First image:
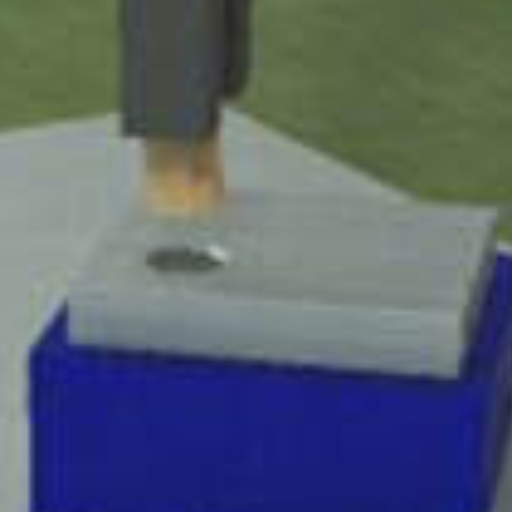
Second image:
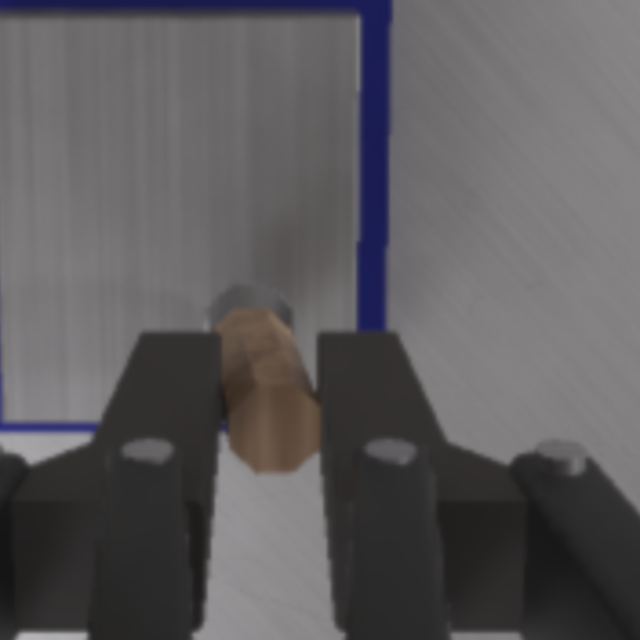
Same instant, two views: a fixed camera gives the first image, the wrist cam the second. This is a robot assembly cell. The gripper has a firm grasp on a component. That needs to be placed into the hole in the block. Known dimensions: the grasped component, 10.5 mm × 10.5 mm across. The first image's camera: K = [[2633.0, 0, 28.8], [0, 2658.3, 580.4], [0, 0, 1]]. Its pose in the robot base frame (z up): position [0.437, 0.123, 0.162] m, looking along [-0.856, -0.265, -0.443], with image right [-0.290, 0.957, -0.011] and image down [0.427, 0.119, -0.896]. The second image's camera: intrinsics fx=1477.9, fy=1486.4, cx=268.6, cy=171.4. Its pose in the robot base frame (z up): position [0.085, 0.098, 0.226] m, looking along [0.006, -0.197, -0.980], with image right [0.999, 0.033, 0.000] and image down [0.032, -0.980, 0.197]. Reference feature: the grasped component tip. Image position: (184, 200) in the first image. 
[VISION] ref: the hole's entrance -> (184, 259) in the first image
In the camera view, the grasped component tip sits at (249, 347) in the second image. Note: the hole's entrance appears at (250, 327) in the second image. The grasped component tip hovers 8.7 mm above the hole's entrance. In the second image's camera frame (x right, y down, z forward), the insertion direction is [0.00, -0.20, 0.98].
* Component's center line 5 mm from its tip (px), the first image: (183, 168)
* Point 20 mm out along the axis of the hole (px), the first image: (186, 123)
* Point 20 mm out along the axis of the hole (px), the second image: (248, 376)
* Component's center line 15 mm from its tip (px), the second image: (263, 391)
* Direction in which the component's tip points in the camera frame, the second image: [-0.13, -0.23, 0.96]
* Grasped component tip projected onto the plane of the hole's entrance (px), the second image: (250, 327)
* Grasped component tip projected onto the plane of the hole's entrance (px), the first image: (184, 259)

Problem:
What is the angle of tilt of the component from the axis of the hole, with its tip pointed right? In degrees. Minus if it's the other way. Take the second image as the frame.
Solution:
-7.3

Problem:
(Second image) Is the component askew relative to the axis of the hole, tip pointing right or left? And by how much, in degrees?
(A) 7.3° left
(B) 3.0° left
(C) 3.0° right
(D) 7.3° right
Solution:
A

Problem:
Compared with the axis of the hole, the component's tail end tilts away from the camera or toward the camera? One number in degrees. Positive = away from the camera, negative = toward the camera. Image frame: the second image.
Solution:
1.9

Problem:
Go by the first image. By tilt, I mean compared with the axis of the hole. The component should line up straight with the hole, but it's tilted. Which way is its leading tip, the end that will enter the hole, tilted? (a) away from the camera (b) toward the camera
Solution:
a

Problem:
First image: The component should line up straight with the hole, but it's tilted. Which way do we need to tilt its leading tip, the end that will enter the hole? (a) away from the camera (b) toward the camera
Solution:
b
